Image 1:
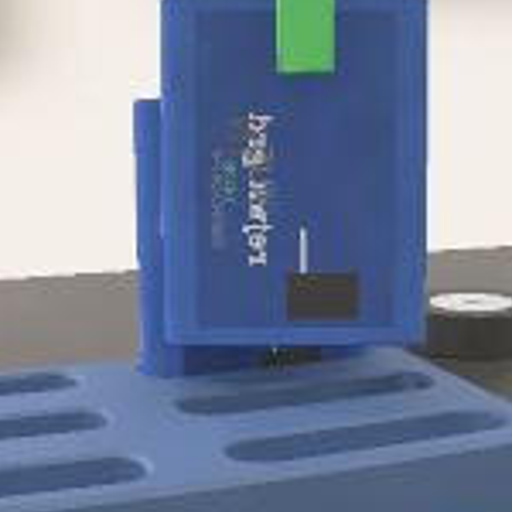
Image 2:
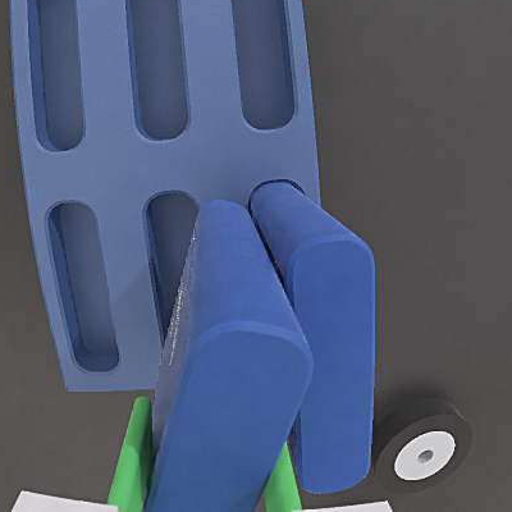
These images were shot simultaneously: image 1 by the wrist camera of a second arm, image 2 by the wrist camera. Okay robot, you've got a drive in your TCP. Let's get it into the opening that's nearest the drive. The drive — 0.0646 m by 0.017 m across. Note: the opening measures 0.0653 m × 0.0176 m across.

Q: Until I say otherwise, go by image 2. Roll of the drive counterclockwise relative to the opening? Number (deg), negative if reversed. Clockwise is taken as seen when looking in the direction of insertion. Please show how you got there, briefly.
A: Across its leading end, its midline runs from [180, 291] to [226, 302]
Matched to the opening, that would run from [180, 299] to [227, 294]
So it's rolled about 20° clockwise
Final answer: -20
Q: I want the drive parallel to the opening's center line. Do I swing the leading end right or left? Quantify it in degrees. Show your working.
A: Leading end at [203, 297]
50 mm back along its center line: [204, 382]
If it were straight, that would be at [201, 379]
The difference has a component of 3.0 px right
At about 4.6 px/mm, that's 3.0 / 4.6 = 0.7 mm
Its rear end leans asin(0.7 / 50) = 1° that way, so its leading end points left
Final answer: 1° right
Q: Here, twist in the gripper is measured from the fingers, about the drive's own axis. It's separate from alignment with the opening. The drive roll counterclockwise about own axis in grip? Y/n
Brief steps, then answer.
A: Across its leading end, its midline runs from [180, 291] to [226, 302]
Square in the fingers, that would run from [180, 296] to [227, 297]
So it's rolled about 12° clockwise
Final answer: no
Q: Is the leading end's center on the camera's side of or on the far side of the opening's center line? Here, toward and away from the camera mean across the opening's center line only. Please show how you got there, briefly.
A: Image 2: leading end at [203, 297], opening at [180, 287]
Image 1: leading end at [294, 340], opening at [307, 391]
Let g be the gap along the axis, d the offset away from image 2's camera, and s the offset to the right in image 2
s ≈ 7.8 mm
In image 2 it looks 1.8 mm out along the axis: 0.35 g + 0.93 d - 0.06 s = 1.8
In image 1 it looks 12.8 mm out along the axis: 0.96 g + 0.05 d + 0.27 s = 12.8
Solving: g = 11.2 mm, d = -1.8 mm
Final answer: camera's side
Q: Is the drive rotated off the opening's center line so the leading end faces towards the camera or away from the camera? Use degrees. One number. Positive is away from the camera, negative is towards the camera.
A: -1
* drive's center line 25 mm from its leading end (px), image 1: [295, 240]
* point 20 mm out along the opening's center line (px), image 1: [307, 311]
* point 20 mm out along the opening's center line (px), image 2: [176, 310]
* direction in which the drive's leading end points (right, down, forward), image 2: [-0.06, -0.10, 0.99]
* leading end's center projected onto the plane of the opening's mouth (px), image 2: [204, 285]
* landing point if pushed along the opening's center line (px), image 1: [295, 383]
